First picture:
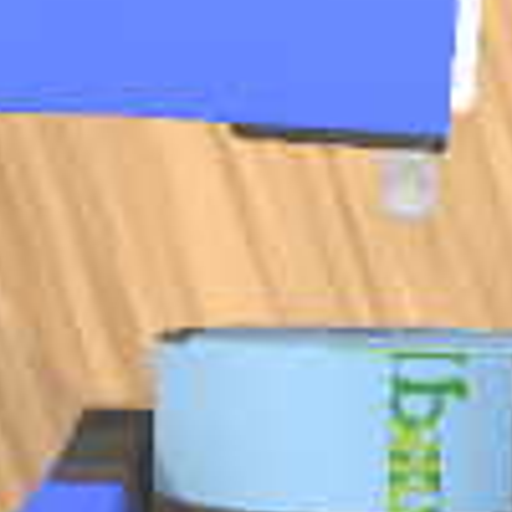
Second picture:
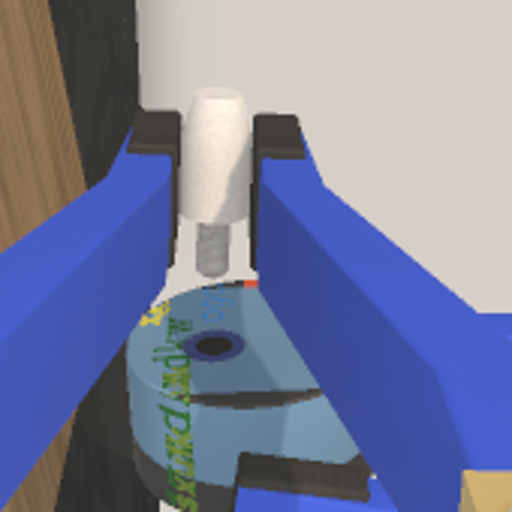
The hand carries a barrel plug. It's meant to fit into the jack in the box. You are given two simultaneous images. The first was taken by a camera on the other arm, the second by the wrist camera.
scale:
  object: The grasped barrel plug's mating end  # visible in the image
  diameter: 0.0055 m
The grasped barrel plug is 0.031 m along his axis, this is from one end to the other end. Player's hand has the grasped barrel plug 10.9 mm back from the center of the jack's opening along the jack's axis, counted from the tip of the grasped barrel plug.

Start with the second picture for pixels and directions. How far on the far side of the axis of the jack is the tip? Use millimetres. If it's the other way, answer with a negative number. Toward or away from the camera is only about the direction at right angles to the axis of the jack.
5
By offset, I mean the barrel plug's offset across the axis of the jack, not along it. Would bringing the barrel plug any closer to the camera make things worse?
No
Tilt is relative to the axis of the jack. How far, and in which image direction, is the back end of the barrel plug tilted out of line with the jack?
5° to the right
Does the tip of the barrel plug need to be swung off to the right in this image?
Yes.
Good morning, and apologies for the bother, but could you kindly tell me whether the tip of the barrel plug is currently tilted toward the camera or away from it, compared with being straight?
Toward
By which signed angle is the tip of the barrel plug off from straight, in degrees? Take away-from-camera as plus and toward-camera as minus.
-3°
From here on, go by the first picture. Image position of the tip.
(402, 219)
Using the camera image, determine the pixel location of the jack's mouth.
(352, 331)
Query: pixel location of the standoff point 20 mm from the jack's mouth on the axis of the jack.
(355, 125)
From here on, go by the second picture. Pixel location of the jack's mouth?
(214, 345)
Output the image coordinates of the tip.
(212, 273)
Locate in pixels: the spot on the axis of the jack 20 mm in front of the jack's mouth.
(207, 235)
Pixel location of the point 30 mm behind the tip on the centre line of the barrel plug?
(217, 100)
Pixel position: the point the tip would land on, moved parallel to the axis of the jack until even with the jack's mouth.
(215, 331)
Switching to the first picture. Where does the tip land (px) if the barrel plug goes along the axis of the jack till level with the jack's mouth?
(401, 332)
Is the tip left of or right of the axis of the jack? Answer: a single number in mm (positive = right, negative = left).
5
